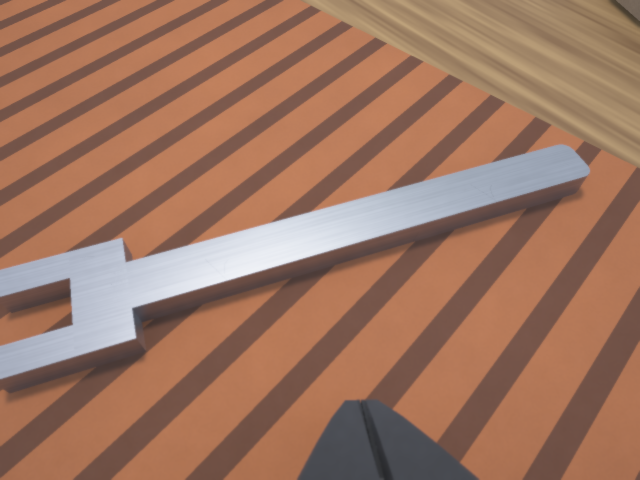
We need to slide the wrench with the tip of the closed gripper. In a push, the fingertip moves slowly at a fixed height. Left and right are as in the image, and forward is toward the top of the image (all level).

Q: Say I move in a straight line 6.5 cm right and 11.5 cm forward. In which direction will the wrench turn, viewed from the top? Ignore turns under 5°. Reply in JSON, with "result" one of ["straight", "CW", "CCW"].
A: {"result": "CCW"}
